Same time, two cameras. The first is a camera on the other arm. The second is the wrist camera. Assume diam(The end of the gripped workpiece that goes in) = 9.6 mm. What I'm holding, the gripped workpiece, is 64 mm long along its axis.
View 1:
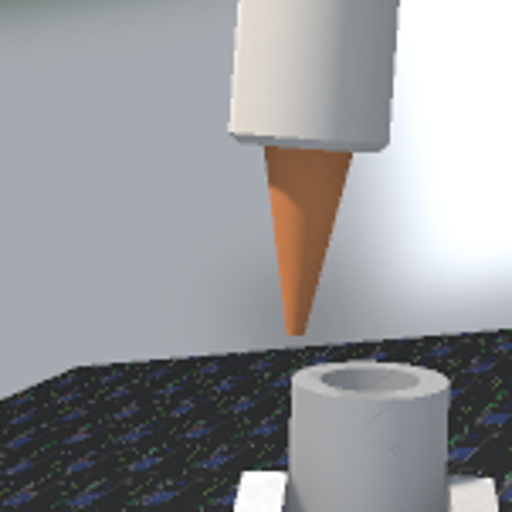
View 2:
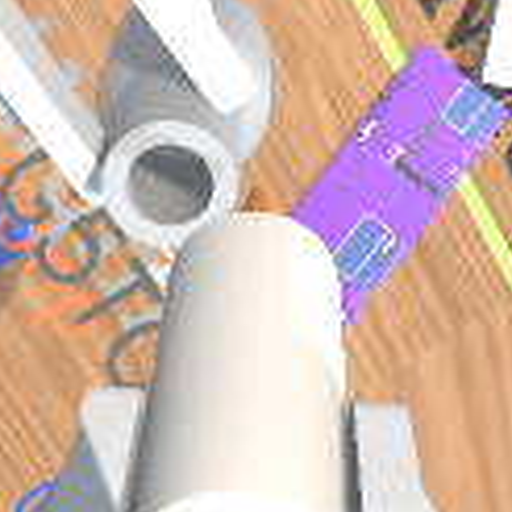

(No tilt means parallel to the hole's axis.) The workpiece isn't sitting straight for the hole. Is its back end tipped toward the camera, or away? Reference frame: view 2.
Away

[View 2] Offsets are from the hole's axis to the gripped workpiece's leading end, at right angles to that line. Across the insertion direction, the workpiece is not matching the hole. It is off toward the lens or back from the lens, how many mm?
Toward the lens, 0.9 mm.

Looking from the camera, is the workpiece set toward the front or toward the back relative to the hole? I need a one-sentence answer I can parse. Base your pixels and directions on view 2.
It is set toward the front.

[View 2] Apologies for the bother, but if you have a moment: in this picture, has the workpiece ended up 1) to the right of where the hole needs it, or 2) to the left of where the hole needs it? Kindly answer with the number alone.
1
